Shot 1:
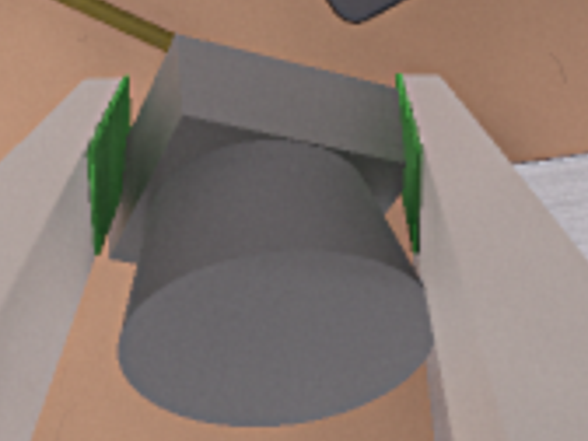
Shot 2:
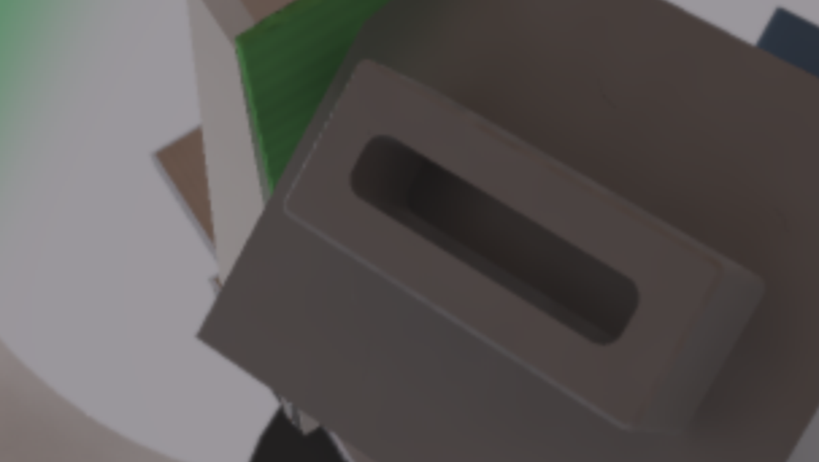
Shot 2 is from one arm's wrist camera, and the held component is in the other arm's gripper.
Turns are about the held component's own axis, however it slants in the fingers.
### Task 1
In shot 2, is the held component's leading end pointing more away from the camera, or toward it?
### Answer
Toward
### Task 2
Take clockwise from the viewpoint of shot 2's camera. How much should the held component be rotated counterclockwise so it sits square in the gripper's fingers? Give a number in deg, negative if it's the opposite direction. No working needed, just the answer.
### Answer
-25.0
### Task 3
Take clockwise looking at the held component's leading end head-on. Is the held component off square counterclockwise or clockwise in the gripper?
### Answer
Counterclockwise
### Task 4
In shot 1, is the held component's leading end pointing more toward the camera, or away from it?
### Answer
Away
